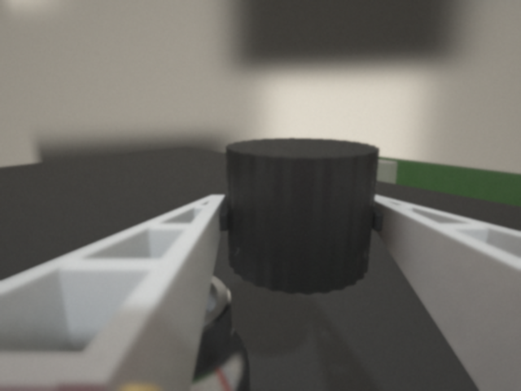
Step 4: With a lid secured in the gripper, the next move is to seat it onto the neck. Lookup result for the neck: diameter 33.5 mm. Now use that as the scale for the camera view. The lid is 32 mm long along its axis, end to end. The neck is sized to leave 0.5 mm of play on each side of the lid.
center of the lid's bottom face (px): x=296, y=258

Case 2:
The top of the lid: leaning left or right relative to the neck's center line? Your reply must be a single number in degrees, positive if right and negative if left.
1

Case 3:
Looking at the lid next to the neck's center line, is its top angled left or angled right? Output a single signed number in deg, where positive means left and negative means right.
-1
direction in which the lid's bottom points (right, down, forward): [0.00, 0.96, 0.28]
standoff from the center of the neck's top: 0.36 cm
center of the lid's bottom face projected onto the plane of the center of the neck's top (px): x=296, y=269
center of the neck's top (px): x=162, y=299

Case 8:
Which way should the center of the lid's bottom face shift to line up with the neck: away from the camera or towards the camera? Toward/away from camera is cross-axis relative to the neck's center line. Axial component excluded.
towards
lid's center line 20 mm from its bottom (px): x=299, y=189
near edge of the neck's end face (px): x=148, y=342
